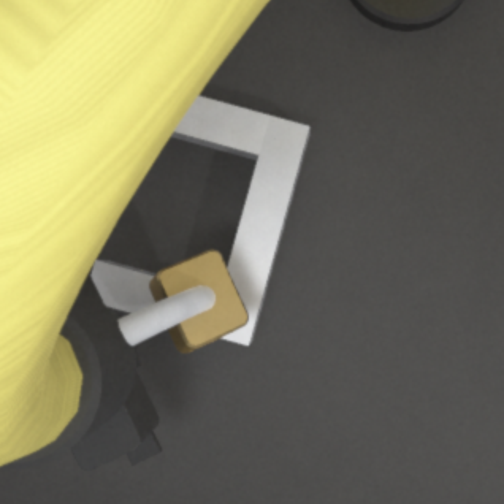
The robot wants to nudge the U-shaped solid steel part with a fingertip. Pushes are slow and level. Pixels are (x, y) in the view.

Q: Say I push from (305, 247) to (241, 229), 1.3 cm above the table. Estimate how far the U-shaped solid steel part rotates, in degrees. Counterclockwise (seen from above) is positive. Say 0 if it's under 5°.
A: 0
